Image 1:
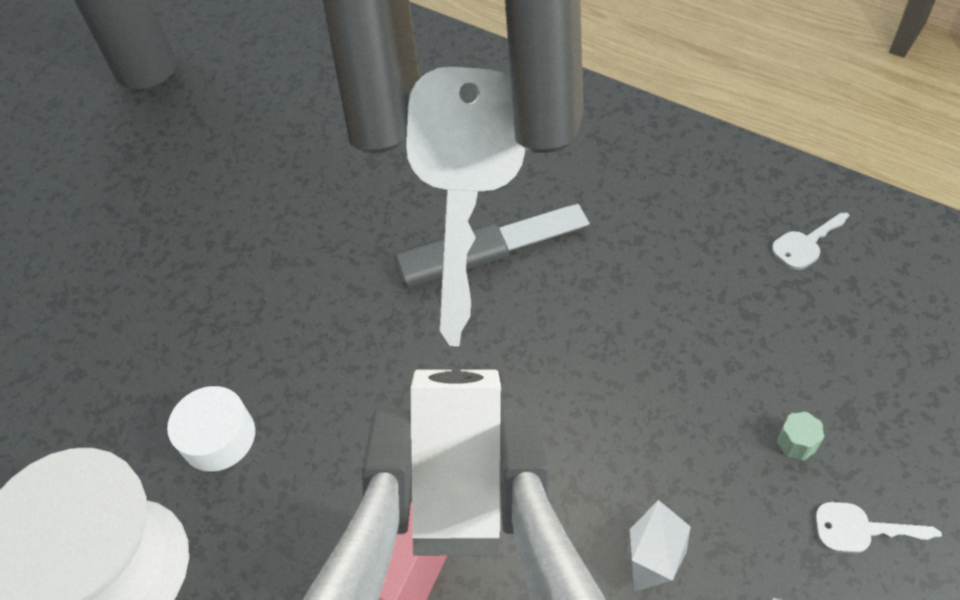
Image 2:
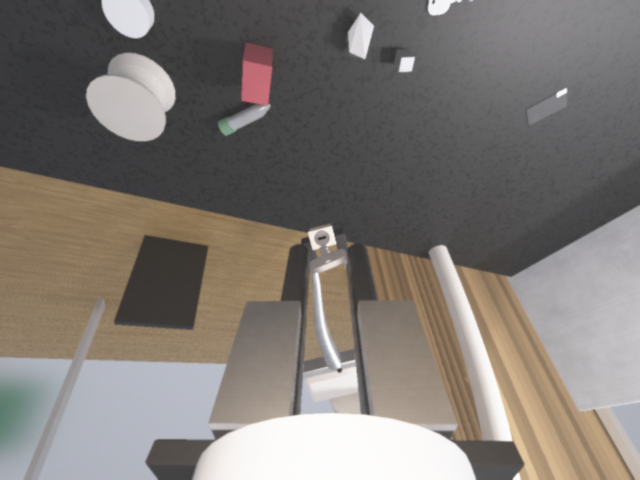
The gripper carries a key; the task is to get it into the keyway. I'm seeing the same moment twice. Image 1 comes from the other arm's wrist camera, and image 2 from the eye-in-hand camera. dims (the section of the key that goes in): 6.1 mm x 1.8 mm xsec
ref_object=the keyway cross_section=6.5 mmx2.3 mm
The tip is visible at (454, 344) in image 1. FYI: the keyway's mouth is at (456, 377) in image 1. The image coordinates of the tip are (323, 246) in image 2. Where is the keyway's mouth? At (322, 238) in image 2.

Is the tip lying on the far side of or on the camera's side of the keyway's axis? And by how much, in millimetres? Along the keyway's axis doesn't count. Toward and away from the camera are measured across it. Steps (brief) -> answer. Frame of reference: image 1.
Tip at (454, 344), keyway at (456, 377)
Gap along the axis ≈ 8.2 mm
Pushed straight in, it lands at (454, 383)
Its miss has a component of 6.1 px towards the camera
Scale that way ≈ 1.16 px/mm
Offset = 6.1 / 1.16 = 5.3 mm
Answer: Camera's side, 5.3 mm

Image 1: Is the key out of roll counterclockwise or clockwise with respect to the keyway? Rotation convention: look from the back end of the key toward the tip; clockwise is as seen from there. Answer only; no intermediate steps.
Counterclockwise

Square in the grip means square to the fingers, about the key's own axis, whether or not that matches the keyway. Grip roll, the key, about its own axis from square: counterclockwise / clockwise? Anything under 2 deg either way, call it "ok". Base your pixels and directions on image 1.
Counterclockwise

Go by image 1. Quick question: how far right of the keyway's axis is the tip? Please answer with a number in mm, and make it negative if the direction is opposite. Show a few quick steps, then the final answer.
Tip at (454, 344), keyway at (456, 377)
Gap along the axis ≈ 8.2 mm
Pushed straight in, it lands at (454, 383)
Its miss has a component of 1.9 px left
Scale that way ≈ 4.78 px/mm
Offset = 1.9 / 4.78 = 0.4 mm
Answer: -0.4

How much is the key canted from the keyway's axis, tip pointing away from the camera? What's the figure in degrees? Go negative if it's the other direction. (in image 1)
+4

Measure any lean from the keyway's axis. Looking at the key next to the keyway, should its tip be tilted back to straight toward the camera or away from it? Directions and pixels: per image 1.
Its tip should be tilted back toward the camera.
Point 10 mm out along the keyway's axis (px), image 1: (455, 331)
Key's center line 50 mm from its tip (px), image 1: (468, 93)
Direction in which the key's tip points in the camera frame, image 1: [-0.06, 0.97, 0.21]
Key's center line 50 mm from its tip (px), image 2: (328, 263)
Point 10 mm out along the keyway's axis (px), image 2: (321, 239)
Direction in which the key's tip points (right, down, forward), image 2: [-0.05, -0.17, 0.98]
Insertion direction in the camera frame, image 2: [0.02, -0.12, 0.99]
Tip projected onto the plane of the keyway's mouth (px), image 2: (323, 244)
